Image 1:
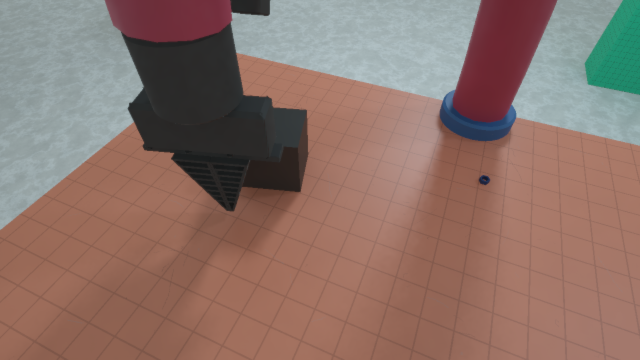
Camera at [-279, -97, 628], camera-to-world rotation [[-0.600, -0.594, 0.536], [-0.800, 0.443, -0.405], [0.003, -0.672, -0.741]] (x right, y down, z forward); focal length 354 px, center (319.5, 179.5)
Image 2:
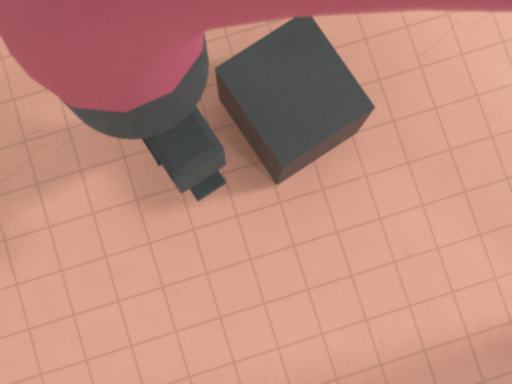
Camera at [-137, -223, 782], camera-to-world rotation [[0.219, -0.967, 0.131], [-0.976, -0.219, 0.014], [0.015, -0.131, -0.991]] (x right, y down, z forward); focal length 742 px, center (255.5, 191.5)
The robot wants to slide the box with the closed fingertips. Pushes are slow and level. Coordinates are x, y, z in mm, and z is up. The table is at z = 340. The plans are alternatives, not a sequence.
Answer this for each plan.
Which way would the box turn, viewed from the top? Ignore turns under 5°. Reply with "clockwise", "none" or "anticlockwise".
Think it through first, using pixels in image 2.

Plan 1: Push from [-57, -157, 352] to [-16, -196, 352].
Center of mass: [291, 102]
Path: [165, 131] to [245, 80]
Looking along the push, its line passes 30 mm left of the center of mass.
Pushing on the left turns it clockwise.
Answer: clockwise

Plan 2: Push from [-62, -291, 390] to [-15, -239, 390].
Center of mass: [291, 102]
Path: [400, 179] to [323, 74]
Looking along the push, its line passes 20 mm right of the center of mass.
Pushing on the right turns it counterclockwise.
Answer: anticlockwise

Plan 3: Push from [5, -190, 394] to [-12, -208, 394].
Center of mass: [291, 102]
Path: [243, 19] to [268, 56]
The line of the push goes through the center of mass.
That leaves almost no lever to turn it.
Answer: none
